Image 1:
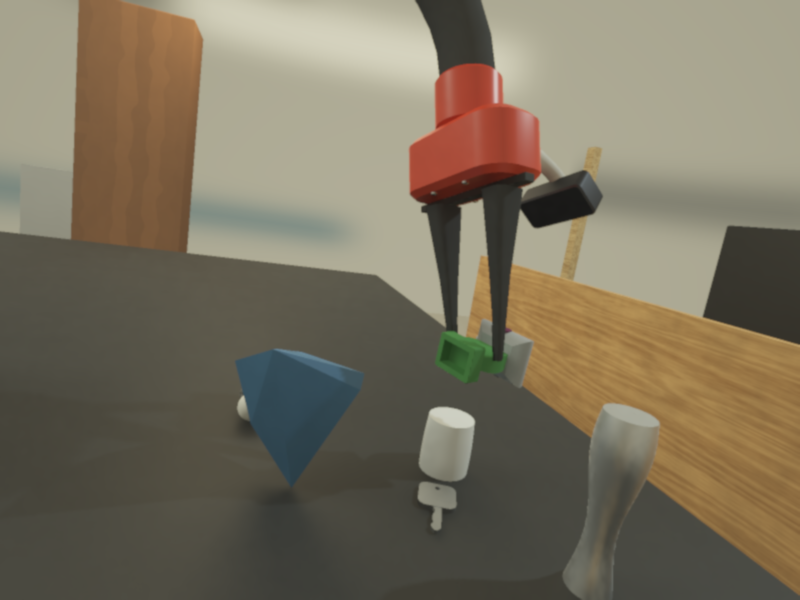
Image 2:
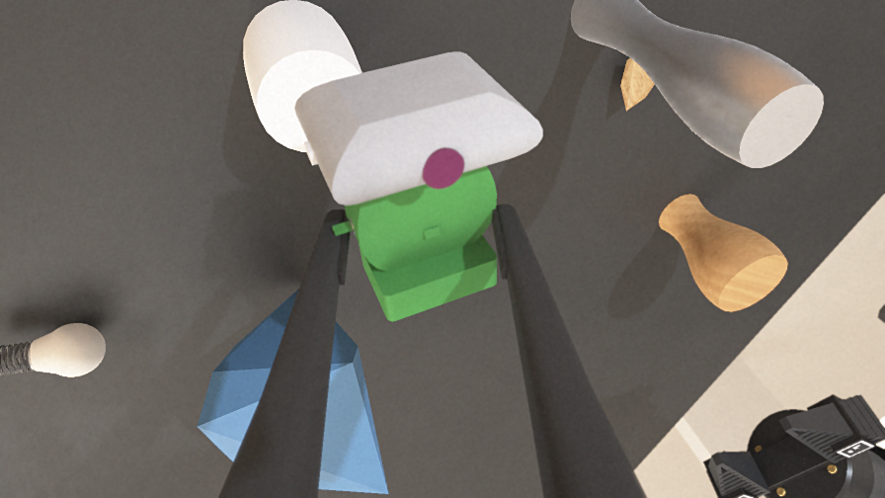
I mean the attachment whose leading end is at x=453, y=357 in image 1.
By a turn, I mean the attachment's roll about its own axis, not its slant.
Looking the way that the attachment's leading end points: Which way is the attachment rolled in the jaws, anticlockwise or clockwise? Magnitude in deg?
anticlockwise, 20 degrees
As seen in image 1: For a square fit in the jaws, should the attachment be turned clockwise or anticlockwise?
anticlockwise
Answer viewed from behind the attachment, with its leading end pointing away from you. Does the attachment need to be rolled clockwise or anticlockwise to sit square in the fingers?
clockwise
